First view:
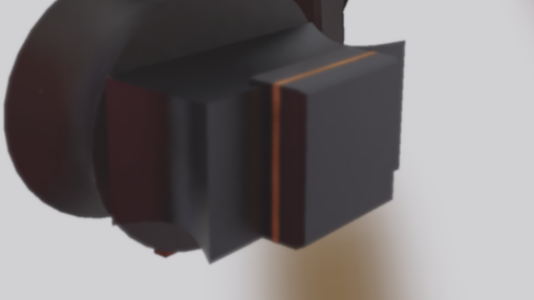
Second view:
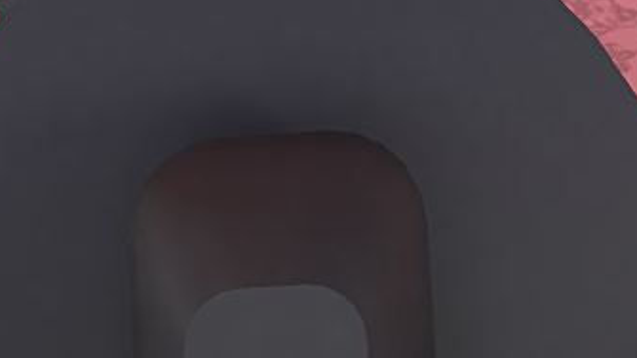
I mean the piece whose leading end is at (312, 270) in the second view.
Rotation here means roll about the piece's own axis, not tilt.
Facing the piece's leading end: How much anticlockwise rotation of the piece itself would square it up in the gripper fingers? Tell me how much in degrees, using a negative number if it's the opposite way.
4
